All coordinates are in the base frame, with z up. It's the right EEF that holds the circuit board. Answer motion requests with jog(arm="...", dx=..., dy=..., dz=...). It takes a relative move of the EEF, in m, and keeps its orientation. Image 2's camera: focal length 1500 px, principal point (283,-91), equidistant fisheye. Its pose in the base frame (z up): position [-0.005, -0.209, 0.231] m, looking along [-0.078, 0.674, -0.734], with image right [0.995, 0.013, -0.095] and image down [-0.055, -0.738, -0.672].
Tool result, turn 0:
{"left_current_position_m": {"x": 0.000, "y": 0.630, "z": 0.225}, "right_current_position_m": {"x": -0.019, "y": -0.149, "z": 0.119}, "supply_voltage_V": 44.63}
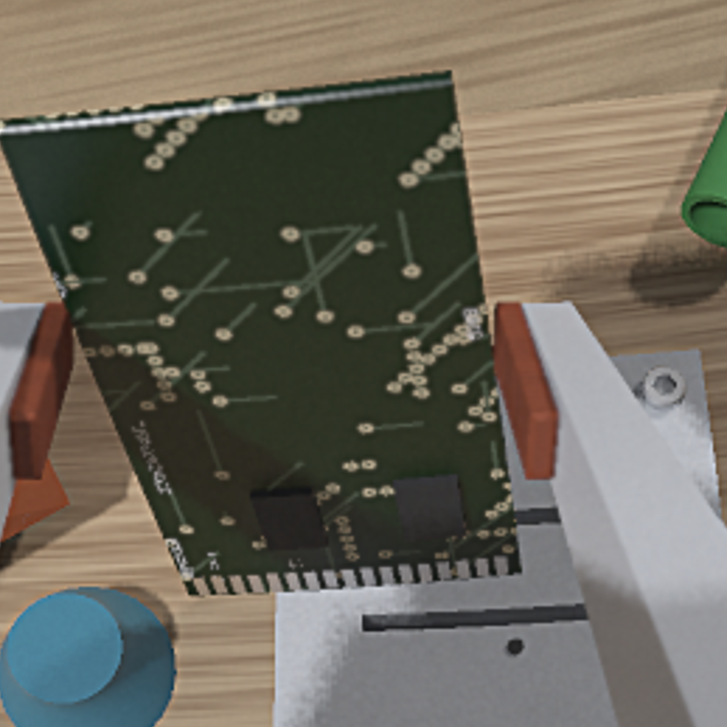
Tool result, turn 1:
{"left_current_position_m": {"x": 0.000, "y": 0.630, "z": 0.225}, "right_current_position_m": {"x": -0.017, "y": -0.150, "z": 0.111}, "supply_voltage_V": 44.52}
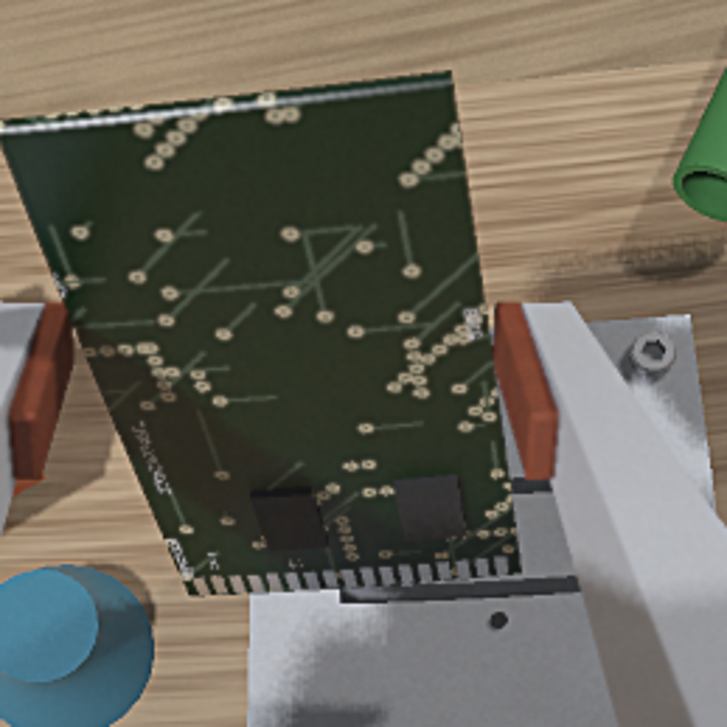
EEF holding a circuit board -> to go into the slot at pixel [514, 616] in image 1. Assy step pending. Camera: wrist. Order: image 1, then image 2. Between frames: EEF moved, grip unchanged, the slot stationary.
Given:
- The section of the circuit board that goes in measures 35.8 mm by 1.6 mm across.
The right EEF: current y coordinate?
-0.150 m
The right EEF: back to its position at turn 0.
jog(arm="right", dx=-0.002, dy=0.001, dz=0.008)
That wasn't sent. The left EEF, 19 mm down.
jog(arm="left", dx=0.000, dy=0.000, dz=-0.019)
